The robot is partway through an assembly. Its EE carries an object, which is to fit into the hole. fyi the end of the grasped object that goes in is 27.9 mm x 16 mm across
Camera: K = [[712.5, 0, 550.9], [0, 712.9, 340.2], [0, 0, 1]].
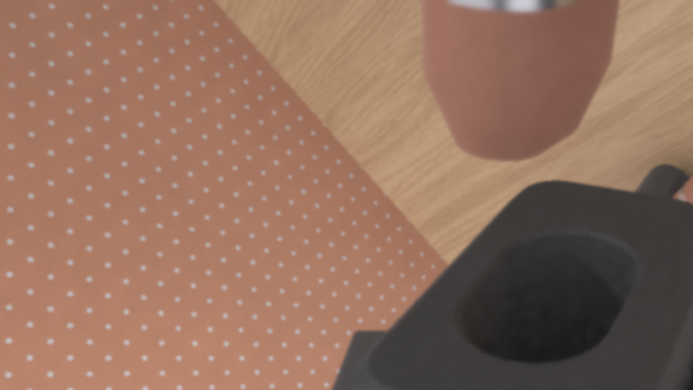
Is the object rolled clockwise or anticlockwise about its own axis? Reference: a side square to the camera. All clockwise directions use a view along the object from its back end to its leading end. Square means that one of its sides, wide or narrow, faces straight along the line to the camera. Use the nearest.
clockwise
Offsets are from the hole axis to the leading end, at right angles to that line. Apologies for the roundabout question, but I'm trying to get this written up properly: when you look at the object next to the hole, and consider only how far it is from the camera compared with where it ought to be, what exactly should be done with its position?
Move it closer to the camera
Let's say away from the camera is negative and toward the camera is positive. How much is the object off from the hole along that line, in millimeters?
-6.7 mm
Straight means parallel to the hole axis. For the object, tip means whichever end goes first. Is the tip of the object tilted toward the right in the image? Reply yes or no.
no
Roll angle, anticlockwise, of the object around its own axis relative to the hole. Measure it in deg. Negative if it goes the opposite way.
-9
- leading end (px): (518, 131)
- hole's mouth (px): (553, 287)
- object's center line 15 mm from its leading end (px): (526, 4)
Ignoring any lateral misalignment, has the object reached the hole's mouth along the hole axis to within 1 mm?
no
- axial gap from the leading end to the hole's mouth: 19.1 mm
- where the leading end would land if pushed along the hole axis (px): (522, 261)
